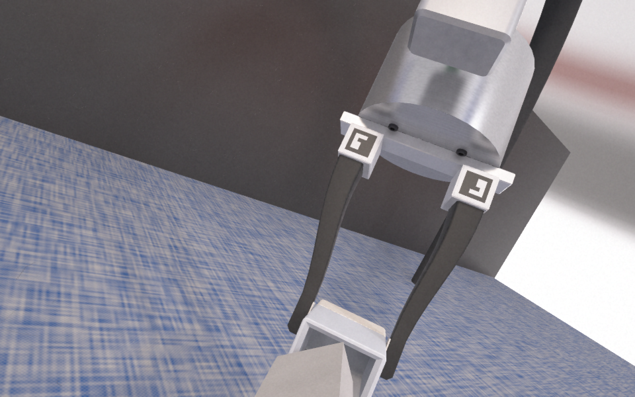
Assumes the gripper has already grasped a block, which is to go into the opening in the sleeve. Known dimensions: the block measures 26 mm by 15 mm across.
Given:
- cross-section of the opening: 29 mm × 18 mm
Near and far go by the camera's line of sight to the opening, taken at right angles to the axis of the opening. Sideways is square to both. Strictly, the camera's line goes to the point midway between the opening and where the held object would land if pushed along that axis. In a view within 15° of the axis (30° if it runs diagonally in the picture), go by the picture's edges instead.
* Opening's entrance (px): [332, 365]
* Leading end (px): [314, 368]
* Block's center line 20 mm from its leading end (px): [308, 392]
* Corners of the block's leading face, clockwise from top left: [277, 356], [343, 341], [352, 381], [286, 395]
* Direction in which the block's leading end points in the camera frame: [0.09, 0.06, 0.99]
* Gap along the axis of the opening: 6.6 mm
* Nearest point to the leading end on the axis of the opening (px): [330, 371]
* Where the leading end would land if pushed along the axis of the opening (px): [317, 363]
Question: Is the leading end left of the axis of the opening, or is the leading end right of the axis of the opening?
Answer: Left
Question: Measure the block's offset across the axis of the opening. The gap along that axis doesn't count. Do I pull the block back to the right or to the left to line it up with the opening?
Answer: right
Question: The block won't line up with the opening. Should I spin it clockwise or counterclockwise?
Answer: Spin it 36.7° clockwise.
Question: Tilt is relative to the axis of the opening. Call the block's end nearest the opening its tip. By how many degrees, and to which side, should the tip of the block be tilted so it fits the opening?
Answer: 4.7° to the right
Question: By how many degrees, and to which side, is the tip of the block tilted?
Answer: 4.7° to the left
